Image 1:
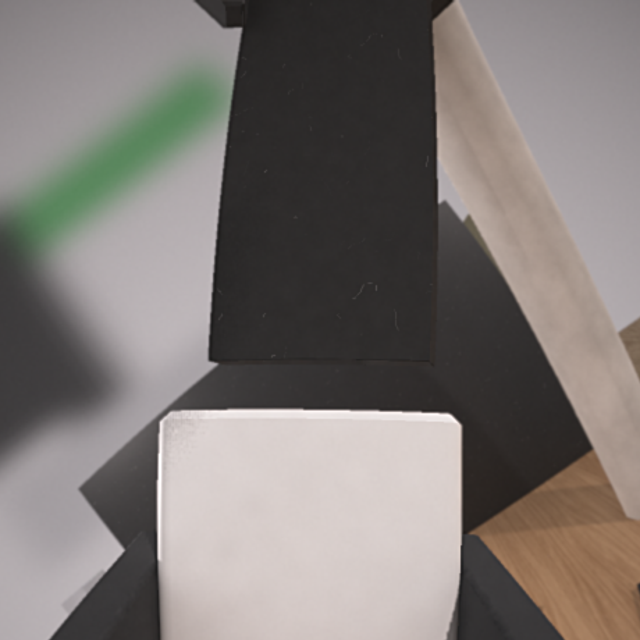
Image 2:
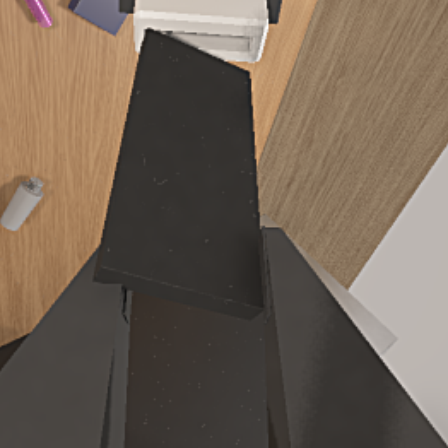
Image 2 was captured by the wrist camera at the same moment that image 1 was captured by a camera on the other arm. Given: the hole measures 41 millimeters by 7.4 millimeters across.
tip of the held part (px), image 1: (316, 362)
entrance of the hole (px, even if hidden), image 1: (314, 419)
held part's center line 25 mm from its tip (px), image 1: (323, 229)
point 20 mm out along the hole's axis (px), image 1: (315, 313)
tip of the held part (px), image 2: (197, 57)
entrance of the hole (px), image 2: (198, 41)
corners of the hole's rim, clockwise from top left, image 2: (143, 29), (253, 37), (250, 52), (143, 45)
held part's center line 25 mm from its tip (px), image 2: (194, 100)
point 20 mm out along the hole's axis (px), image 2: (197, 79)
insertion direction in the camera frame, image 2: [0.01, -0.86, 0.50]
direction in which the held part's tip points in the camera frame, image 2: [0.03, -0.77, 0.64]
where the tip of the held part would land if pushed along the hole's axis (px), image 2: (197, 38)
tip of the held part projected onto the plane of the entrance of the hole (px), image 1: (316, 418)

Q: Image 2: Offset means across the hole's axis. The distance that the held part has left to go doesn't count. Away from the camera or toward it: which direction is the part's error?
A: Toward the camera.

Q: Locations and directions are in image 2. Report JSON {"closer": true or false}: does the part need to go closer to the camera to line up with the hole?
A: {"closer": false}

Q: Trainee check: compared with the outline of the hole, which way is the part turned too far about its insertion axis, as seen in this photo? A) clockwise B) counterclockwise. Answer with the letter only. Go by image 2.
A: A

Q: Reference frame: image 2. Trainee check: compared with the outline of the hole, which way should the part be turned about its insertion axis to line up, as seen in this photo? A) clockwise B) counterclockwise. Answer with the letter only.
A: B

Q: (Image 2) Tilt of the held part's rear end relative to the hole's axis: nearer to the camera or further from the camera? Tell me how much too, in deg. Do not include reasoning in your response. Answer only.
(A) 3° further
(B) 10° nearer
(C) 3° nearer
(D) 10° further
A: B

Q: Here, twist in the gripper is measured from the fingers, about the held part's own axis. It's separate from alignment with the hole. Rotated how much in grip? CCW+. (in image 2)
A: -25°

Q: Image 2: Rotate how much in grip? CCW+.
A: +25°
